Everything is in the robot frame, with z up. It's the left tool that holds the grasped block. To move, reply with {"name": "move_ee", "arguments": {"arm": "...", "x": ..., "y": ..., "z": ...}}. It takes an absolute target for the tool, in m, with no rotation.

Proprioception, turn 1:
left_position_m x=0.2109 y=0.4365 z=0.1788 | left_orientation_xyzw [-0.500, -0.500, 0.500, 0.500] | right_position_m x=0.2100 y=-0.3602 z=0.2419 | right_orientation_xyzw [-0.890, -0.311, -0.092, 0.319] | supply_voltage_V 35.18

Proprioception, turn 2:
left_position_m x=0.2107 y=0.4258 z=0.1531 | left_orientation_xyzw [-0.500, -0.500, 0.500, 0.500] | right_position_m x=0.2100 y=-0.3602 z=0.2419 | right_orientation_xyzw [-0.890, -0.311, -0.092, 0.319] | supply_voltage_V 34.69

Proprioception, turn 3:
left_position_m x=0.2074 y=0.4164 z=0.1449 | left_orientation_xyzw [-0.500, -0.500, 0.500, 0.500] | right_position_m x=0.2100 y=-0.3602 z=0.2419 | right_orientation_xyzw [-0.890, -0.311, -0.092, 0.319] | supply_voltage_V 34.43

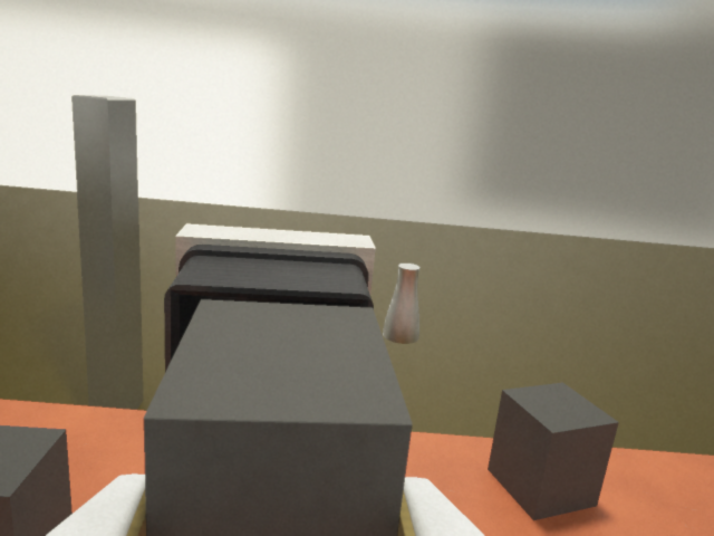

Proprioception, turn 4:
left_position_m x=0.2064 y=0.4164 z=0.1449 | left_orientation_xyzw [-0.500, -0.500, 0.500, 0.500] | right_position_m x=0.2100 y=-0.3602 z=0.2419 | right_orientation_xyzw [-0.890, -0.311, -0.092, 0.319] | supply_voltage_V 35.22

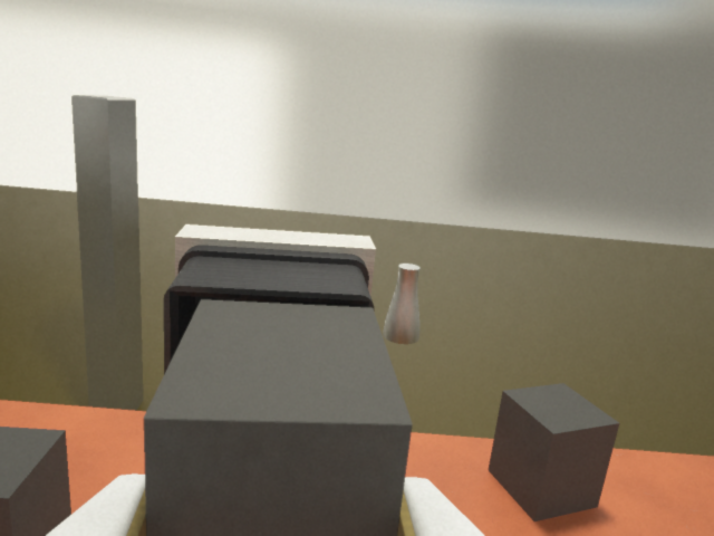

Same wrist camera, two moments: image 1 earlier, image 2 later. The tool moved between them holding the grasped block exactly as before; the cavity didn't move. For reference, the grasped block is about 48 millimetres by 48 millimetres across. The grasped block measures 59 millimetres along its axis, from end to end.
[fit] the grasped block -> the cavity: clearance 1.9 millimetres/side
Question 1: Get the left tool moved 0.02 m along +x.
{"name": "move_ee", "arguments": {"arm": "left", "x": 0.2264, "y": 0.4164, "z": 0.1449}}
